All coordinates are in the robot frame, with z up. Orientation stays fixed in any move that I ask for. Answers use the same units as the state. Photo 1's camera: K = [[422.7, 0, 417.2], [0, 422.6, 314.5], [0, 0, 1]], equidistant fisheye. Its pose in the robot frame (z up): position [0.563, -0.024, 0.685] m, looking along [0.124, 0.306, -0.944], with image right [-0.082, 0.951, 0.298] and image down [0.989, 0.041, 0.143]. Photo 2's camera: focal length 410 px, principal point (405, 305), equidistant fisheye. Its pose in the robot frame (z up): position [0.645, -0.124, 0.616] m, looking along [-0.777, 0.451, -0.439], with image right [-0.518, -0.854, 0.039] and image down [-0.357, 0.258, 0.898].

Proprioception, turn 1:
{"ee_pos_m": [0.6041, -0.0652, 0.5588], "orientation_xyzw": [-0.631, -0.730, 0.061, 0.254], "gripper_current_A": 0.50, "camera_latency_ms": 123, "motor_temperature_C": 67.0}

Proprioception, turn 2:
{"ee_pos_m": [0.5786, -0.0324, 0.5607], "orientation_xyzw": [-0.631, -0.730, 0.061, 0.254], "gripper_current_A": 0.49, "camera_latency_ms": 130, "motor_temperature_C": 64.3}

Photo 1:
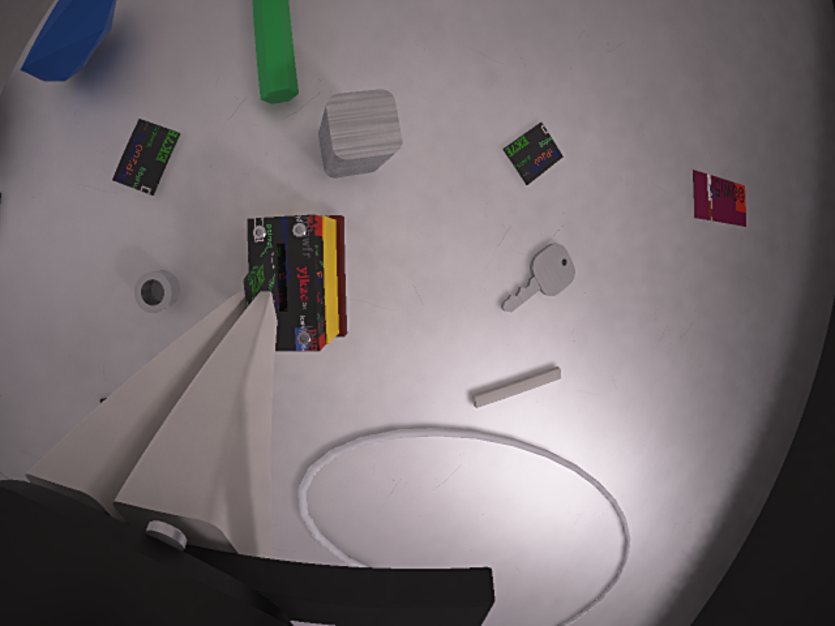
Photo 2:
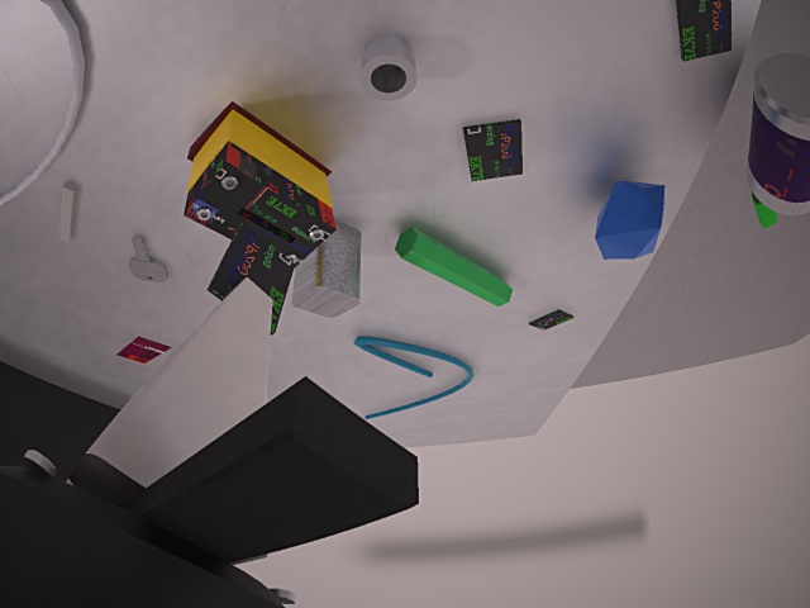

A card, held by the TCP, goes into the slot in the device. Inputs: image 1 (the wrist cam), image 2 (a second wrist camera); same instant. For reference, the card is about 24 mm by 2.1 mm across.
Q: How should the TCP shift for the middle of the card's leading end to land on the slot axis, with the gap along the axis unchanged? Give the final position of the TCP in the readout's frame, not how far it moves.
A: [0.5783, -0.0324, 0.5607]
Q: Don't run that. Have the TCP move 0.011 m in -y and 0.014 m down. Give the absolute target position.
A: [0.5786, -0.0434, 0.5467]
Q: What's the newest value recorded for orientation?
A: [-0.631, -0.730, 0.061, 0.254]
